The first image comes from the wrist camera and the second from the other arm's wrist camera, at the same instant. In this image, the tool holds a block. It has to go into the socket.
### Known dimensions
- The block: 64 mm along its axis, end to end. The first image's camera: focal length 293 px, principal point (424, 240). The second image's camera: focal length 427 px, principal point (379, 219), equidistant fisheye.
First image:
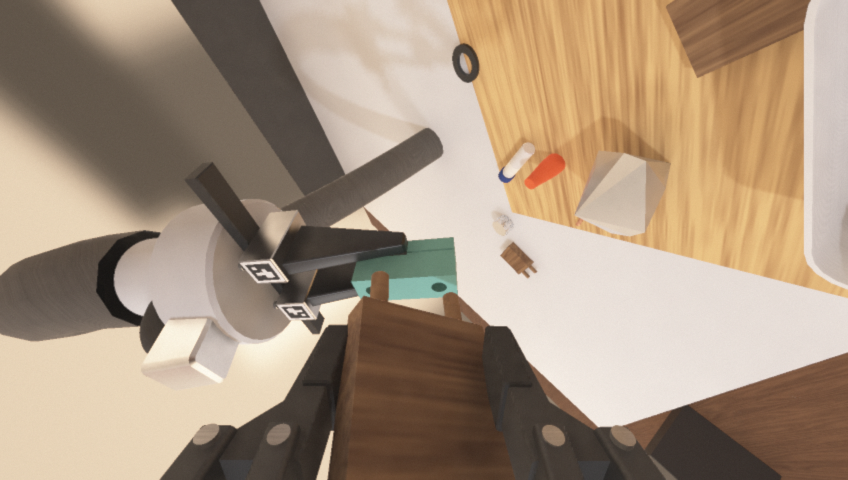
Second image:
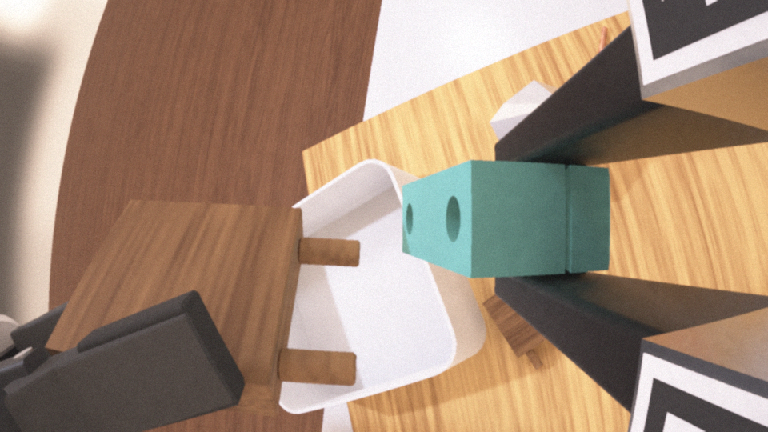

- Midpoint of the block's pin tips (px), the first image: (417, 286)
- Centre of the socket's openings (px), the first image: (405, 289)
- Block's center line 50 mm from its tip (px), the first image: (425, 431)
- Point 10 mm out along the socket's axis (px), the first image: (403, 307)
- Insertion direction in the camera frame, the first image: [0.04, -0.70, 0.72]
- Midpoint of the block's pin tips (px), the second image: (358, 305)
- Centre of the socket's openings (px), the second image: (427, 219)
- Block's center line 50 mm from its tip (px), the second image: (145, 288)
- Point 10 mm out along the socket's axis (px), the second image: (376, 219)
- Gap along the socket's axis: 12.7 mm
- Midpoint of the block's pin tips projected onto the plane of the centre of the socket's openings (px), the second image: (415, 303)
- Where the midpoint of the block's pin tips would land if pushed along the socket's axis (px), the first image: (418, 262)
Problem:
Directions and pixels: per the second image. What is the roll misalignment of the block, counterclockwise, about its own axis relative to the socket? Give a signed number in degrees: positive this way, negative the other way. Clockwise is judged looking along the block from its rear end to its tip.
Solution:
-39
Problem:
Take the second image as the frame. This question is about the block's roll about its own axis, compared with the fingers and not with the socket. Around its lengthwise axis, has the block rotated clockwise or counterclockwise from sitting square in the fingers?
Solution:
Clockwise
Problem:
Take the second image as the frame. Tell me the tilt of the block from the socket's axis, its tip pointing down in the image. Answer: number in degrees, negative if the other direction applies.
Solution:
4
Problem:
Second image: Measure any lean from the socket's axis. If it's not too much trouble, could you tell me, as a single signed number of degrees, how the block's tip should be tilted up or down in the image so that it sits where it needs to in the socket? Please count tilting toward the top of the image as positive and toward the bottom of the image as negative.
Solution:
+4°
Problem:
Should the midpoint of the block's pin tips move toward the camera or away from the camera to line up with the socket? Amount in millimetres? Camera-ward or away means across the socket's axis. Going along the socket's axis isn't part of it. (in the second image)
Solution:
Toward, 11.4 mm
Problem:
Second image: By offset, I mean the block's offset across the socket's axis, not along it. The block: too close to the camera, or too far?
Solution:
Too far
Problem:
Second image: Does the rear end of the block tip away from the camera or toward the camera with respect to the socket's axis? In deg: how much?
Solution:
Away, 5°
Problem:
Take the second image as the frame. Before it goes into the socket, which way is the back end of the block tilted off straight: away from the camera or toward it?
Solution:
The back end is tilted 5° away from the camera.
